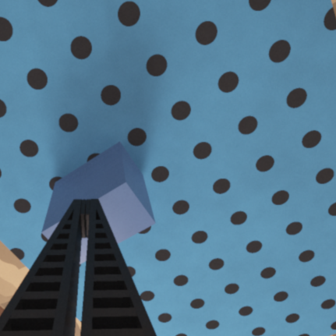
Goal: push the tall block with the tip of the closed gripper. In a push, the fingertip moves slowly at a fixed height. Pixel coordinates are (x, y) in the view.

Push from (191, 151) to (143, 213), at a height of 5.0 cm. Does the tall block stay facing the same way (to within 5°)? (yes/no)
no
